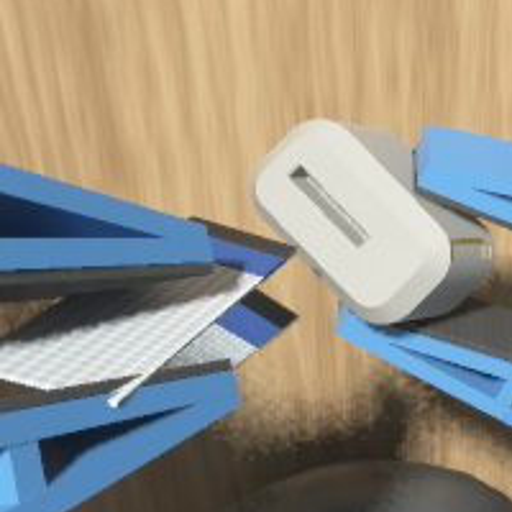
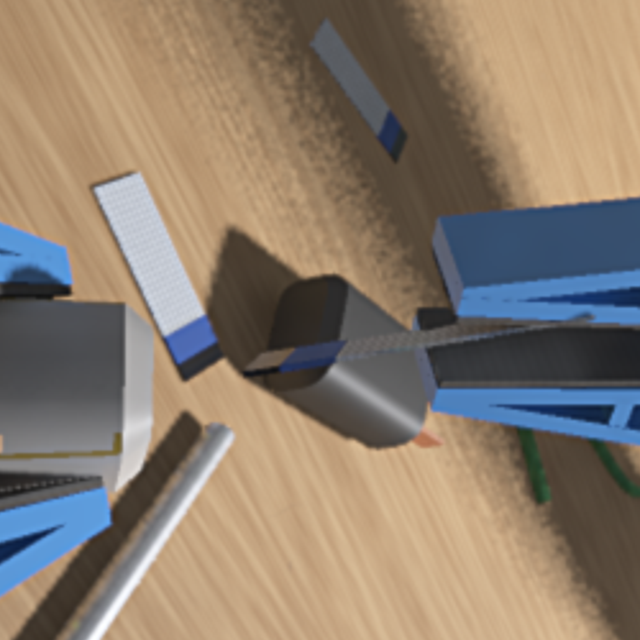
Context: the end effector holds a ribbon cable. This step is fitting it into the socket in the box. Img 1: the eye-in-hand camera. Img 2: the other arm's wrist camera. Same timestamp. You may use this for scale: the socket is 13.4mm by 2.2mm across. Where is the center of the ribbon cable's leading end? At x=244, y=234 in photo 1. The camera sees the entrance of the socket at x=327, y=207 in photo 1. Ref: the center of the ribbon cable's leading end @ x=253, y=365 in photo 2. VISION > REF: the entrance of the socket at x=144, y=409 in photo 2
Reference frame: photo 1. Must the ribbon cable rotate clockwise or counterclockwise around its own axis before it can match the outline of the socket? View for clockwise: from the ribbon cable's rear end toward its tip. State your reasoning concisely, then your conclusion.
Across its tip, its midline runs from x=191, y=218 to x=297, y=250
Matched to the socket, that would run from x=200, y=202 to x=288, y=266
So it's rolled about 24° counterclockwise
Answer: clockwise

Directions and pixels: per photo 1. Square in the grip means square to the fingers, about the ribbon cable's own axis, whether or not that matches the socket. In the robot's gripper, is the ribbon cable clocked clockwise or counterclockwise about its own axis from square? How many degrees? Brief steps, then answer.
Across its tip, its midline runs from x=191, y=218 to x=297, y=250
Square in the fingers, that would run from x=193, y=243 to x=295, y=226
So it's rolled about 30° clockwise
Answer: 30° clockwise

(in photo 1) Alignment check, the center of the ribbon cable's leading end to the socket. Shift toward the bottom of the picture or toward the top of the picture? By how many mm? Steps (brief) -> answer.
Tip at x=244, y=234, socket at x=327, y=207
Gap along the axis ≈ 11.0 mm
Pushed straight in, it lands at x=301, y=234
Its miss has a component of 27.8 px toward the bottom of the picture
Scale that way ≈ 7.5 px/mm
Offset = 27.8 / 7.5 = 3.7 mm
Answer: 3.7 mm up

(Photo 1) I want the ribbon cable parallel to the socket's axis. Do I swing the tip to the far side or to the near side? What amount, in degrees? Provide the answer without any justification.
12° to the near side

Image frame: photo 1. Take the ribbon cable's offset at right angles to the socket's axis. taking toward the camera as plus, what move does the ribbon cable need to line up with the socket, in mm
+3.6 mm

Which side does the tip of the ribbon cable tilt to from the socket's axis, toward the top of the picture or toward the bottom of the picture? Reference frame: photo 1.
up

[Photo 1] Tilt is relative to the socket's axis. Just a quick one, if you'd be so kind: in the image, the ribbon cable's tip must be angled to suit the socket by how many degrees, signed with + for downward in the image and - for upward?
+19°
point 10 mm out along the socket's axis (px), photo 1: x=278, y=205
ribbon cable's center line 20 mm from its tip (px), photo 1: x=160, y=297
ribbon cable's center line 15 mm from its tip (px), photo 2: x=385, y=344
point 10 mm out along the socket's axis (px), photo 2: x=244, y=407
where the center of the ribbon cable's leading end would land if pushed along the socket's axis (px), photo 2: x=145, y=364

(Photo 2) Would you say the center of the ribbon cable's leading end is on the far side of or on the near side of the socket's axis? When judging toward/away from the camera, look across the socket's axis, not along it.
far side

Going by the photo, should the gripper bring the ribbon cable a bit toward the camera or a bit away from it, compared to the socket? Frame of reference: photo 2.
A bit toward the camera, 1.1 mm.

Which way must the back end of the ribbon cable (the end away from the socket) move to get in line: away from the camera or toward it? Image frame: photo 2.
Away from the camera

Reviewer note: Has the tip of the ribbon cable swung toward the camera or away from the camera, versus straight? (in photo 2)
The tip has swung 20° away from the camera.
